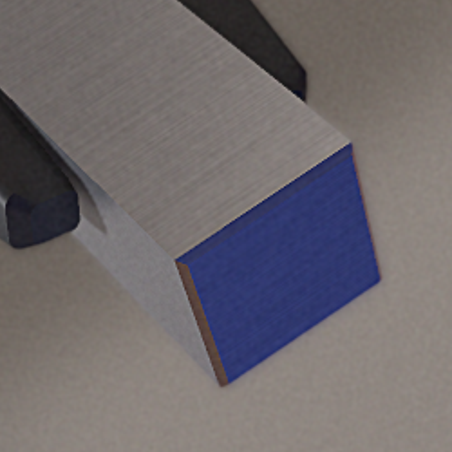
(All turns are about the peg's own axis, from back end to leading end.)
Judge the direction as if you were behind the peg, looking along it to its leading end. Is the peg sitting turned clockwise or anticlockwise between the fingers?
Clockwise
